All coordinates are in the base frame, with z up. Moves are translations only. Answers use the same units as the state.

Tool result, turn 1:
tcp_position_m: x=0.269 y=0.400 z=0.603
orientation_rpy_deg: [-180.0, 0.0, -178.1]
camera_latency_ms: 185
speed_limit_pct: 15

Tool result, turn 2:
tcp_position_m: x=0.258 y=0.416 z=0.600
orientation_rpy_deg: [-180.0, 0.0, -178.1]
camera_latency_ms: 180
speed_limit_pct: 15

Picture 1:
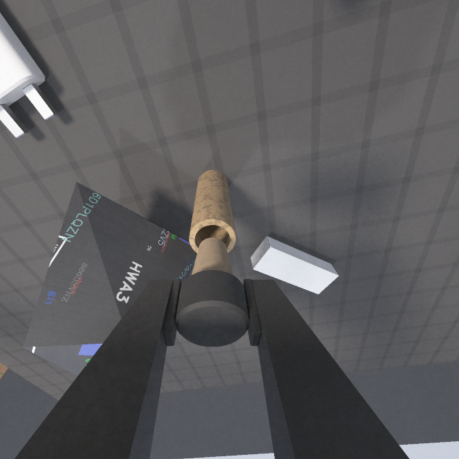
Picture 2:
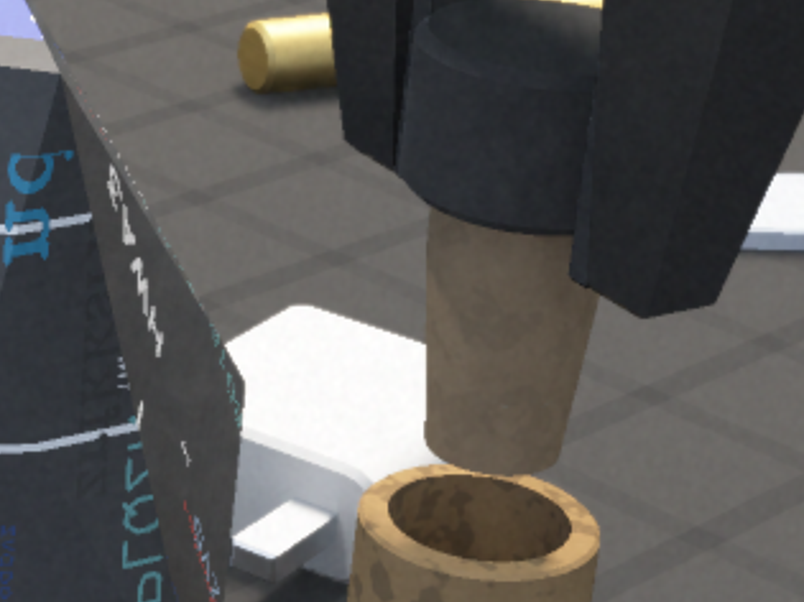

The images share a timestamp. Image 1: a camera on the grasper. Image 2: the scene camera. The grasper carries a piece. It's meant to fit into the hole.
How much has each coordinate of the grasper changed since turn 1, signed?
x=-0.011 y=0.016 z=-0.003
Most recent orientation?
[-180.0, 0.0, -178.1]
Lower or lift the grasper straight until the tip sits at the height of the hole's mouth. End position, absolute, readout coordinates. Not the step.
x=0.258 y=0.416 z=0.593
